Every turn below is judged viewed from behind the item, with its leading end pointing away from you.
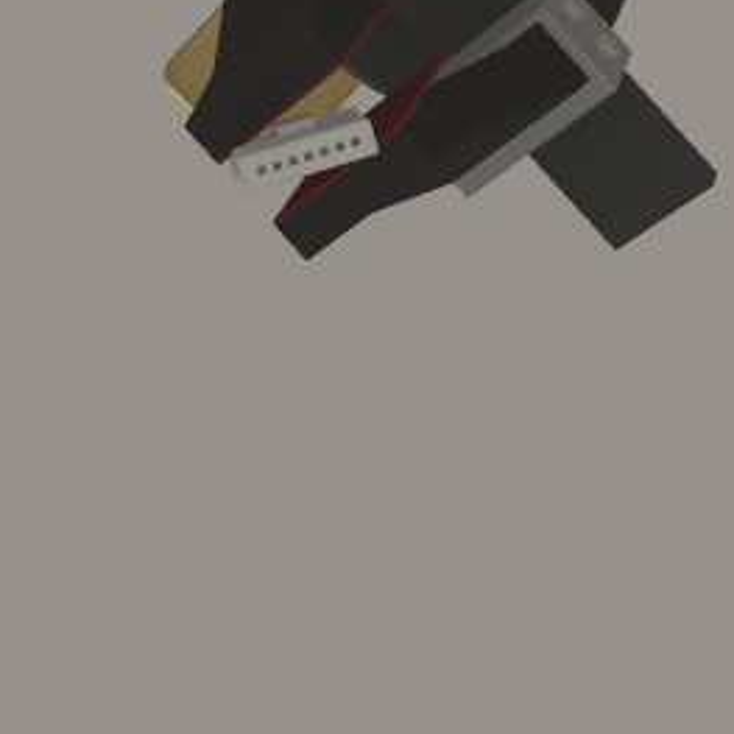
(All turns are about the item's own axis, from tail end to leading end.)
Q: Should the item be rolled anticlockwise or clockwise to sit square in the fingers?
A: clockwise
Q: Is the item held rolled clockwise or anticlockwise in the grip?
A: anticlockwise
